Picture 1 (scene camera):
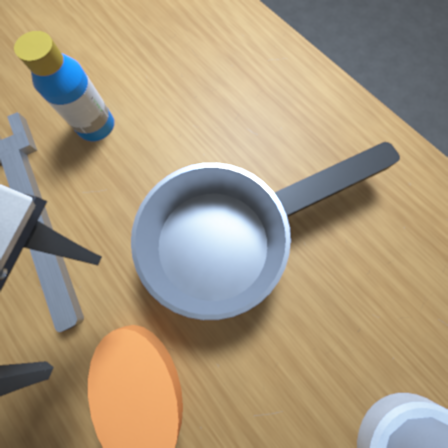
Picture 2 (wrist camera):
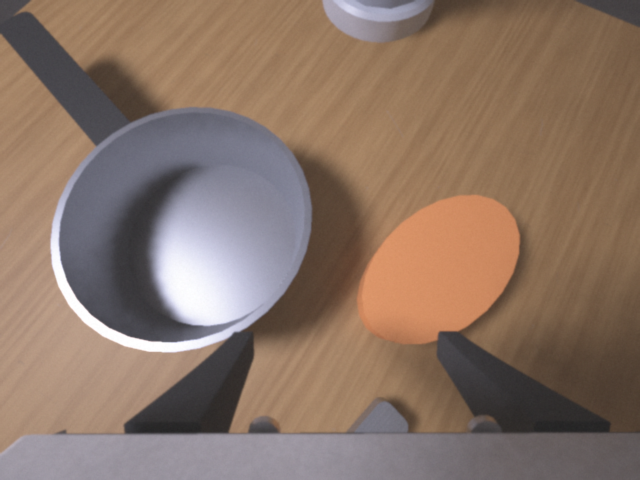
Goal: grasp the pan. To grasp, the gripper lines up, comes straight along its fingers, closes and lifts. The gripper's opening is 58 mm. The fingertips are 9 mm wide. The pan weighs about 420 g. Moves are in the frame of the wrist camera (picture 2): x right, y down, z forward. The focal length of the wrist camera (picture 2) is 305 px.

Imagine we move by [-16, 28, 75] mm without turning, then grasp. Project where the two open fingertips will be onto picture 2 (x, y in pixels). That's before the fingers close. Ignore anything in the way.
[255, 347] and [358, 347]

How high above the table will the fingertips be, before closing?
6 mm

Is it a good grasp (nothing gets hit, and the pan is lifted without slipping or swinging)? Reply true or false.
false

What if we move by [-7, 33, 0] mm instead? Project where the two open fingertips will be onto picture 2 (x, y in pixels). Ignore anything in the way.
[231, 448] and [414, 447]

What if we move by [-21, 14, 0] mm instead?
[187, 388] and [370, 387]

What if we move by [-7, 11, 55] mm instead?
[263, 329] and [380, 329]

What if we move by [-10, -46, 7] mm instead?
[228, 201] and [399, 201]

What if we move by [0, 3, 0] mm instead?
[254, 354] and [437, 354]

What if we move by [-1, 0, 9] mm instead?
[256, 335] and [424, 334]

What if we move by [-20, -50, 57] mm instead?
[239, 205] and [354, 205]
